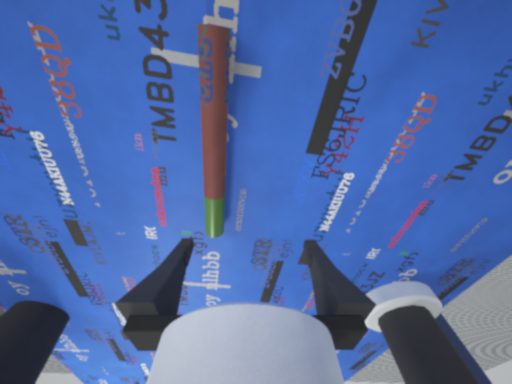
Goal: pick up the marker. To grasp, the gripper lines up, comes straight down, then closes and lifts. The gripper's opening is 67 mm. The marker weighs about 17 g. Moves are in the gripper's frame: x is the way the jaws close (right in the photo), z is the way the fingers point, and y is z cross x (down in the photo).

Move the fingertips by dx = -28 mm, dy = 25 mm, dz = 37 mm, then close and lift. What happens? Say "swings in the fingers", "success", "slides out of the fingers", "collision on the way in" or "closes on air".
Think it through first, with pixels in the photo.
Open fingertips: [175, 227] and [256, 228]
Their height above the table: 14 mm
Way in: clear.
The fingers overlap it by 3 mm from their tips.
They meet a corner or a slope.
That's too steep for friction to hold.
Answer: slides out of the fingers

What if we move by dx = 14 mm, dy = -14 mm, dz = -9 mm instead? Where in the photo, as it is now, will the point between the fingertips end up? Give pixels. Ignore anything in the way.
[274, 236]

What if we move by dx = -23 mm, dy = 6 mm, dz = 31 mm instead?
[219, 215]
